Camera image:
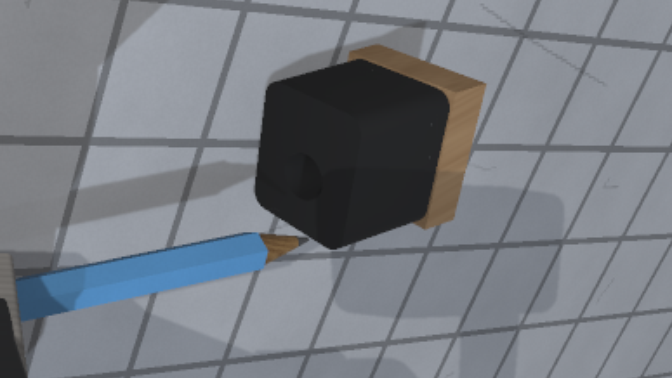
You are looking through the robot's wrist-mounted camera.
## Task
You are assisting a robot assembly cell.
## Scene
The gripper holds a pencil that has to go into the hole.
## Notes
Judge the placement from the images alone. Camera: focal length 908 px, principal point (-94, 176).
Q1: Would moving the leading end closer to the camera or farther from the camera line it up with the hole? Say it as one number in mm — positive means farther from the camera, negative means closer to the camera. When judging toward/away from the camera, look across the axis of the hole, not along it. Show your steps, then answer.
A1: Leading end at (307, 239), hole at (303, 176)
Gap along the axis ≈ 8.3 mm
Pushed straight in, it lands at (335, 229)
Its miss has a component of 9.8 px closer to the camera
Scale that way ≈ 2.93 px/mm
Offset = 9.8 / 2.93 = 3.3 mm
Answer: +3.3
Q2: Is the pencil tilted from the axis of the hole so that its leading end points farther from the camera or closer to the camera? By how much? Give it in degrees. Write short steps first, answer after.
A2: If it were straight, the pencil would be seen about 51° from end-on
It's seen about 49° from end-on
Its rear end leans 51 - 49 = 2° closer to the camera, so its leading end points farther from the camera
Answer: 2° farther
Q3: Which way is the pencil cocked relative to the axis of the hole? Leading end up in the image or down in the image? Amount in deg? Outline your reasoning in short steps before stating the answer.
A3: Leading end at (307, 239)
50 mm back along its center line: (122, 277)
If it were straight, that would be at (125, 301)
The difference has a component of 23.5 px up in the image
At about 4.71 px/mm, that's 23.5 / 4.71 = 5.0 mm
Its rear end leans asin(5.0 / 50) = 6° that way, so its leading end points down in the image
Answer: 6° down
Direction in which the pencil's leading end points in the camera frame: [0.94, -0.15, 0.32]
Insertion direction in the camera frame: [0.92, -0.25, 0.30]
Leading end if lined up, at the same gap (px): (275, 185)
